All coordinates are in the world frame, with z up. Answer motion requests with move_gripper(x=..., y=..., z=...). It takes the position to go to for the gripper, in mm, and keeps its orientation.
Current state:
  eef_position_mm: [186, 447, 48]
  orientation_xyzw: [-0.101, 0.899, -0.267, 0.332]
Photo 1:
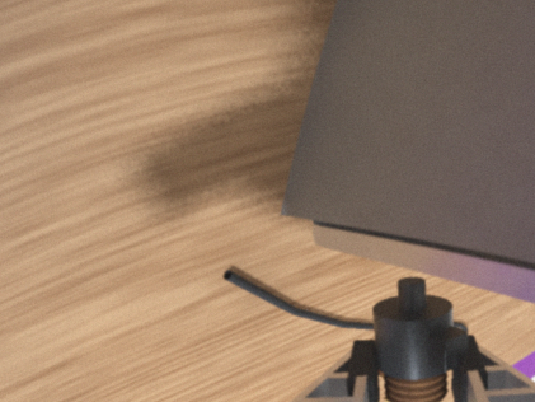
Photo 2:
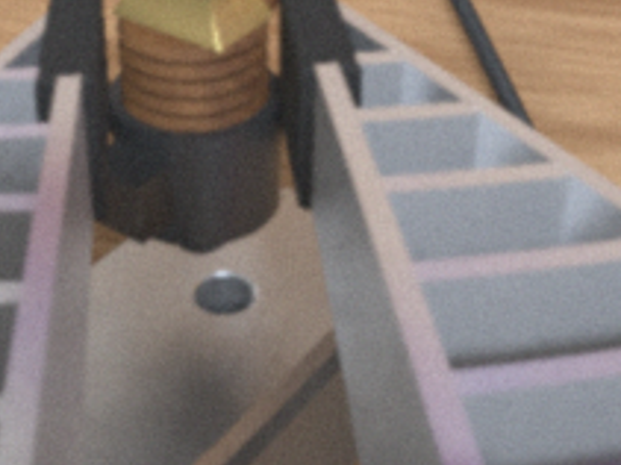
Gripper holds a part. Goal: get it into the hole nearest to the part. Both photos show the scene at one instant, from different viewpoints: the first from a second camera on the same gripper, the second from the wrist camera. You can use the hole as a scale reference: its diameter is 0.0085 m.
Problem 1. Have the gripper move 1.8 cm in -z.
move_gripper(x=186, y=447, z=30)
